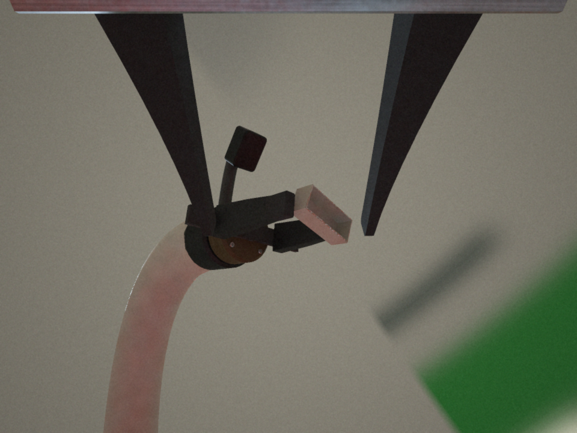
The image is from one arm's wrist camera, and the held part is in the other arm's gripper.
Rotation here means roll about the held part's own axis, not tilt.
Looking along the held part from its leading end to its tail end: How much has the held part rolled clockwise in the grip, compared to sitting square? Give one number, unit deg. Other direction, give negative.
17.0
